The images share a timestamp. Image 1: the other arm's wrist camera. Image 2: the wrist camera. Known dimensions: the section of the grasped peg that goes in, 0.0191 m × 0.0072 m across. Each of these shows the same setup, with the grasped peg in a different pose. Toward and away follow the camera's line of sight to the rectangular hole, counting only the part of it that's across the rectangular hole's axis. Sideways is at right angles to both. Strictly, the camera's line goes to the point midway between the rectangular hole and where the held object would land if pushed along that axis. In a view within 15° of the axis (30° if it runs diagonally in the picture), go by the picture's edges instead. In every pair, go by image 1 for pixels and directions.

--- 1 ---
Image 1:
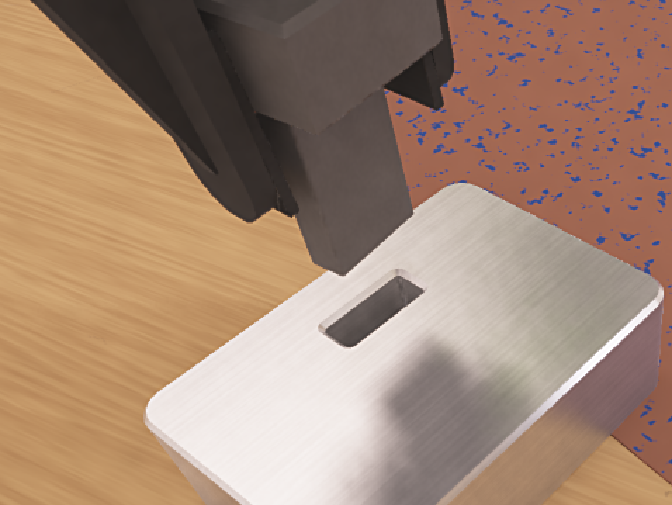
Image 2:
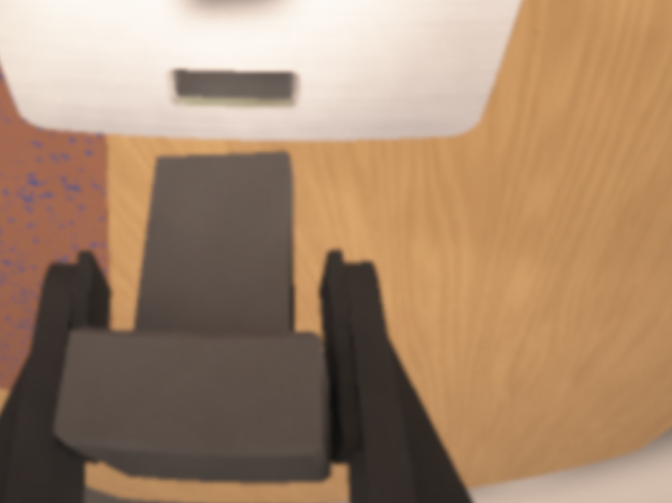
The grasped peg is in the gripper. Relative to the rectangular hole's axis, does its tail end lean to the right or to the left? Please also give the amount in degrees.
0.0°
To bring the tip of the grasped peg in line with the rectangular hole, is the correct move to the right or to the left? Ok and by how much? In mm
Left, 2.1 mm
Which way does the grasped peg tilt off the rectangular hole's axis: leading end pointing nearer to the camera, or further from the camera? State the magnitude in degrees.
0.0°

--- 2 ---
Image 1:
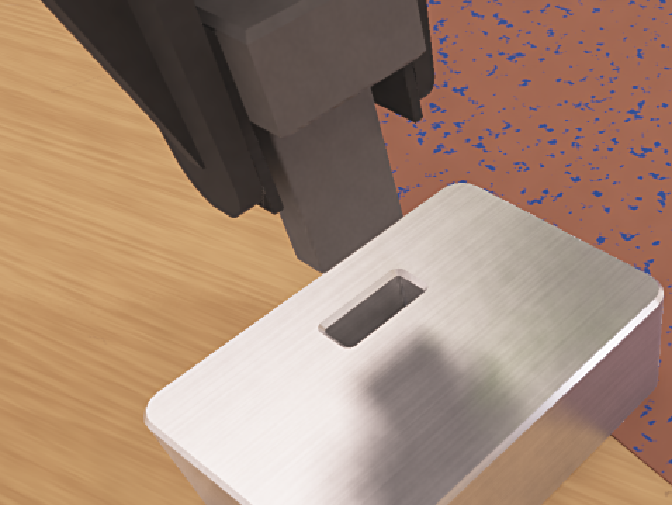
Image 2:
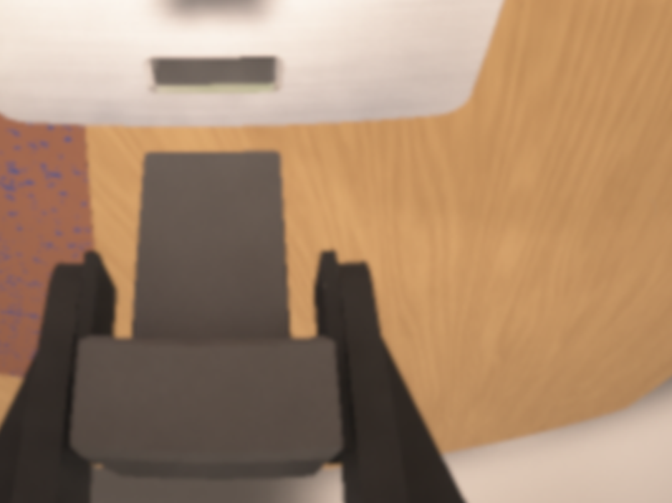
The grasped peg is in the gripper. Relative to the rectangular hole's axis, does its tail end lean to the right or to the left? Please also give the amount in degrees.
0.0°
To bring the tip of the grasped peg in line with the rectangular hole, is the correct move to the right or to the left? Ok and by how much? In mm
0.0 mm
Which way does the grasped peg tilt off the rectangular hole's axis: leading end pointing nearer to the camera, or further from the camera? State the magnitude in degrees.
0.0°

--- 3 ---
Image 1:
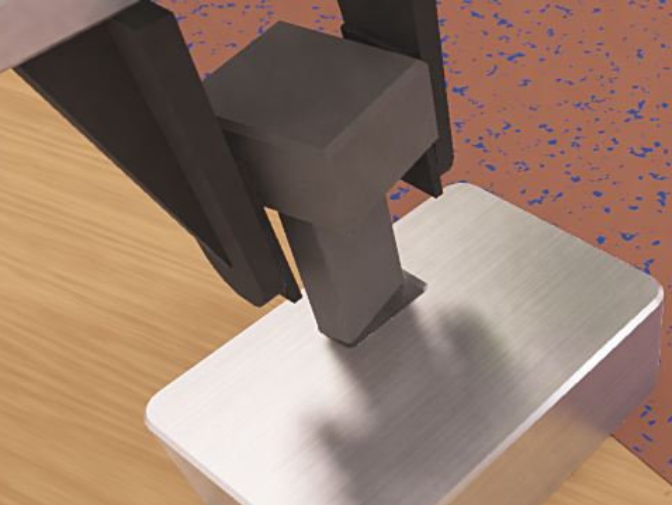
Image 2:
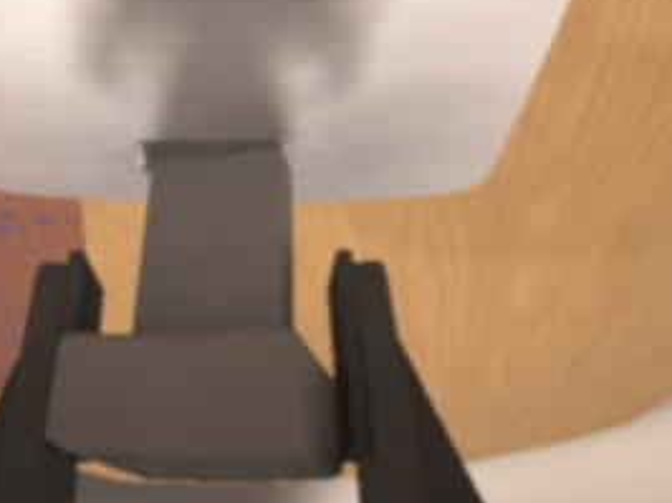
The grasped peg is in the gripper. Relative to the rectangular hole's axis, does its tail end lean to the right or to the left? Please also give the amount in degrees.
Right, 2.3°
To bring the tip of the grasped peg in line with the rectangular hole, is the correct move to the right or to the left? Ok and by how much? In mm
Right, 1.9 mm
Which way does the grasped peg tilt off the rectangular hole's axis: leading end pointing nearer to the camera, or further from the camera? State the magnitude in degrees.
Further, 1.3°

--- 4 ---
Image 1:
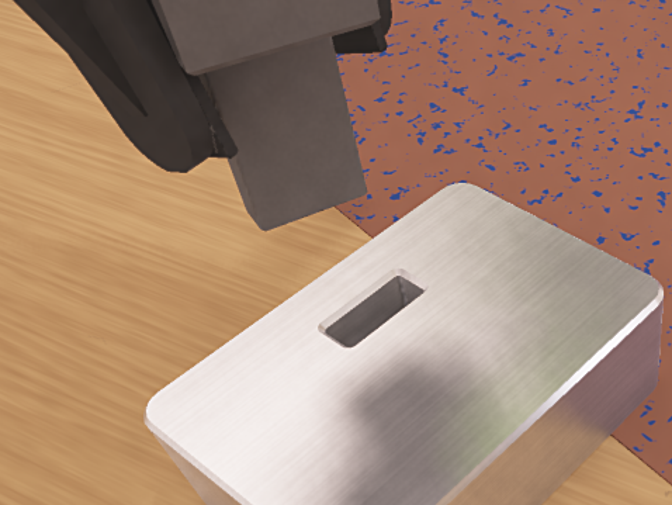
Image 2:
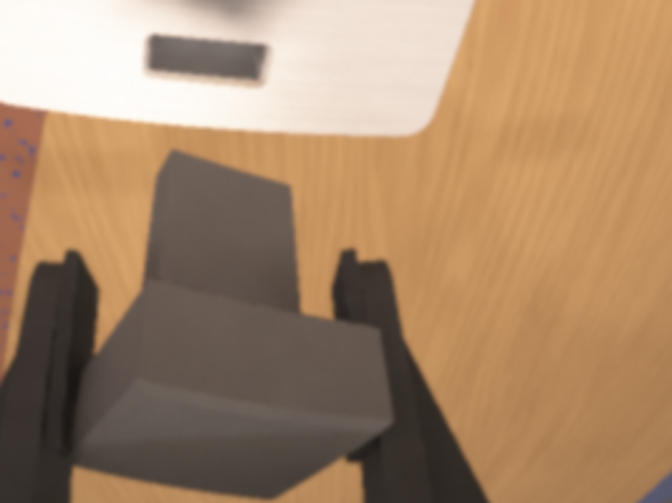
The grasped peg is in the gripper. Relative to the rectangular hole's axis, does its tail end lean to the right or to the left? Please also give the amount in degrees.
Right, 2.8°
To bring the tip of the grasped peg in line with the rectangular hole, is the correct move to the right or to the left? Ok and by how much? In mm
Right, 5.0 mm
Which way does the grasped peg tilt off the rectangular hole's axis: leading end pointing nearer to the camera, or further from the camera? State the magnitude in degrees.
Nearer, 1.5°

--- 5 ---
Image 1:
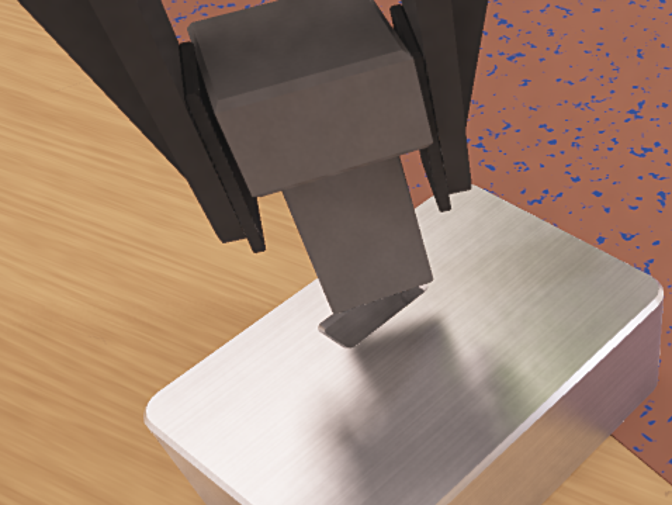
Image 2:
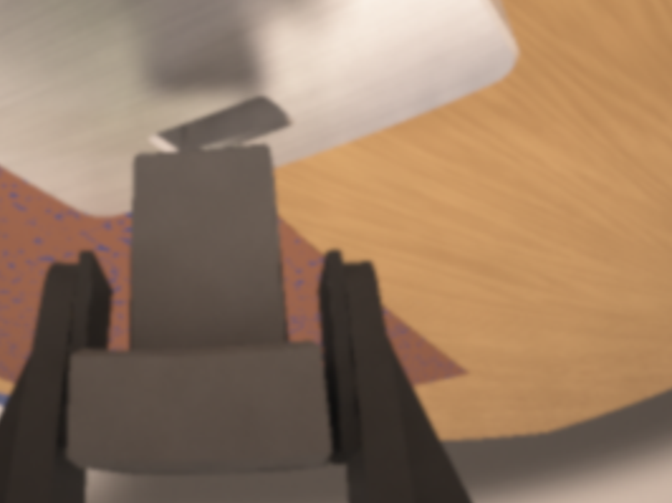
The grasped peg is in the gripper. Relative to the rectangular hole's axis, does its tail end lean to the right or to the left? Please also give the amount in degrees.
Left, 1.6°
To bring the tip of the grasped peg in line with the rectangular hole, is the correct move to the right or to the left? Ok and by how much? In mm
Left, 2.1 mm
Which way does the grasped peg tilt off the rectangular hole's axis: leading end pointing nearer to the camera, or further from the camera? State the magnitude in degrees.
Nearer, 3.1°
